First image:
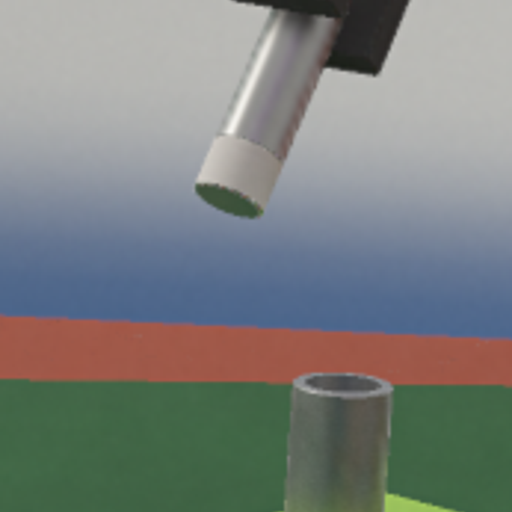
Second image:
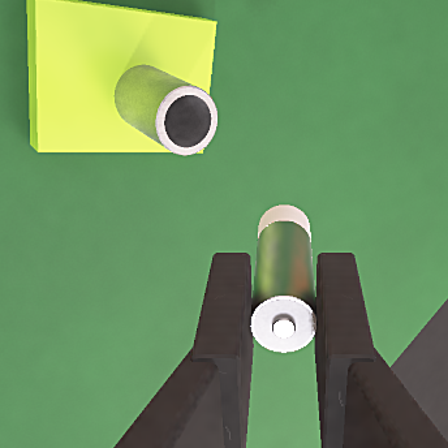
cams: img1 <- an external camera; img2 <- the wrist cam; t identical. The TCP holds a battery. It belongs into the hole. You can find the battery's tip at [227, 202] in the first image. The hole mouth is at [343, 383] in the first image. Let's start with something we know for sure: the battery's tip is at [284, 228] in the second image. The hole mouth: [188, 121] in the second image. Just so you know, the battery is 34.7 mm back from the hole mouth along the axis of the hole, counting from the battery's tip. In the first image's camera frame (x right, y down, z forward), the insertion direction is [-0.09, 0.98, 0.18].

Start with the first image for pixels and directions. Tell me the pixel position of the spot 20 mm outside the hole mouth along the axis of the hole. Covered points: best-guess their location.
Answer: [350, 285]
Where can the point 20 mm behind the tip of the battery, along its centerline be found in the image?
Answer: [265, 114]
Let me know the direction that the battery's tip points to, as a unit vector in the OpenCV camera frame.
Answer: [-0.30, 0.88, -0.37]
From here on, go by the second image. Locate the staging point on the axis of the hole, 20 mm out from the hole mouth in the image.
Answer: [222, 140]
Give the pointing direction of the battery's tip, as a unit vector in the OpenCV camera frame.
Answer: [0.00, -0.53, 0.85]
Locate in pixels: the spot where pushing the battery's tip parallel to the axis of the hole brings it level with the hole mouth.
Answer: [222, 188]
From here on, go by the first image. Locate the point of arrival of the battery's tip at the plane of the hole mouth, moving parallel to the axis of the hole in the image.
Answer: [217, 374]
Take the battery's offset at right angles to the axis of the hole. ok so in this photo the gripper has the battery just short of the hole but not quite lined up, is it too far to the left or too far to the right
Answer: too far to the left
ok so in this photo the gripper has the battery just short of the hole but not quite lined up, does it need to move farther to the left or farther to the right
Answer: farther to the right
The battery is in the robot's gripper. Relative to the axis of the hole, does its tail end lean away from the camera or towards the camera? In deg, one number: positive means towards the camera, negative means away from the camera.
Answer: -30
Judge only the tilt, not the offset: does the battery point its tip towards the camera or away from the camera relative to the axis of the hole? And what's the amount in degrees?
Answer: 30° towards
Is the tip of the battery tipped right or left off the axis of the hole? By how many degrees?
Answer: 17° left
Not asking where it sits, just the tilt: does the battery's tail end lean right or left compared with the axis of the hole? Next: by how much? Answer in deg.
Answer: 17° right
